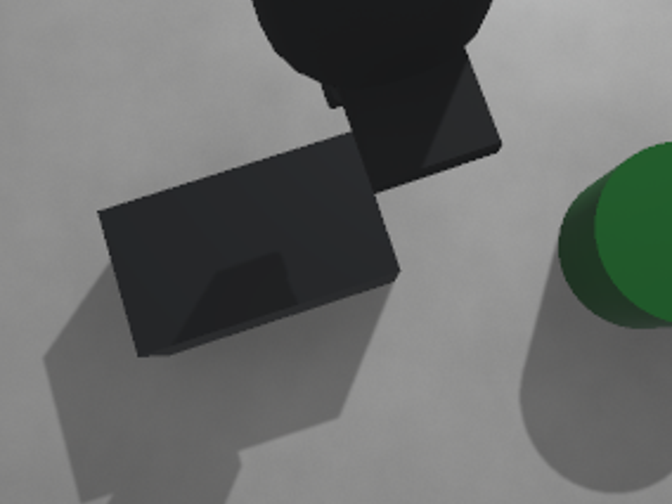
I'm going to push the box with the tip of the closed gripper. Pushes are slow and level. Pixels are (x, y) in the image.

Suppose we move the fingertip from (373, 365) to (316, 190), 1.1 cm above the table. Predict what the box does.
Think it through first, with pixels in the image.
In the image, it goes mostly up.
The center of mass is at (255, 249).
The push's line passes right of the center of mass.
Pushing up, right of the center of mass, turns it counterclockwise.
Answer: It slides, and turns counterclockwise by about 50° (seen from above).
